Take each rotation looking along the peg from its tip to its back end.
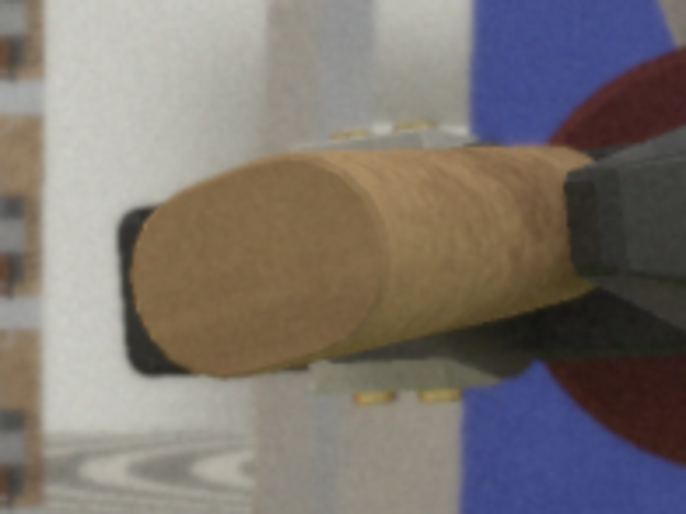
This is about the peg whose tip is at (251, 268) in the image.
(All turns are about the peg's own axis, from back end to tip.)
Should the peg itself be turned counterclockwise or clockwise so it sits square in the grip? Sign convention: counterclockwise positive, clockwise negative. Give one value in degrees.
-12.7
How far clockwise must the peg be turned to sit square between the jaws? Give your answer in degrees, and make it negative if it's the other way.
12.7
